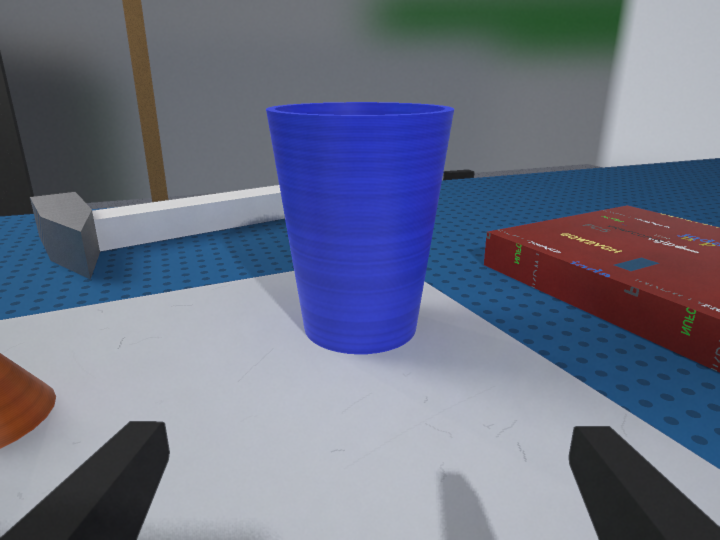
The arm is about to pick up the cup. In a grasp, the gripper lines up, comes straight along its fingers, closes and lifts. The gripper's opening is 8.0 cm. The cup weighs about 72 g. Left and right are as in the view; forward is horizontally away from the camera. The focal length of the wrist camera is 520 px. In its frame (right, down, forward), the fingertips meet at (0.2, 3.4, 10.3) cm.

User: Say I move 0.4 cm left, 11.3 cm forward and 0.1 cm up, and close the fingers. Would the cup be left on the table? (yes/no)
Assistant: yes

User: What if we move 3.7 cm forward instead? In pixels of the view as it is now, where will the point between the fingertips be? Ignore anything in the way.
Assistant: (365, 345)

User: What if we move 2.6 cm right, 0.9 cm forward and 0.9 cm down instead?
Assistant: (484, 446)

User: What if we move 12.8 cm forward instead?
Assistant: (363, 239)

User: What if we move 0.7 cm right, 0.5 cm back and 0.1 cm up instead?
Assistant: (404, 456)

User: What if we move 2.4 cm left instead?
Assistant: (246, 441)

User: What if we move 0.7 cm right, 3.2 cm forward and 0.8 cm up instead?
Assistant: (392, 329)

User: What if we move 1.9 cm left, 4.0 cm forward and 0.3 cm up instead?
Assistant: (296, 331)

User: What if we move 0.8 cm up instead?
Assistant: (369, 407)
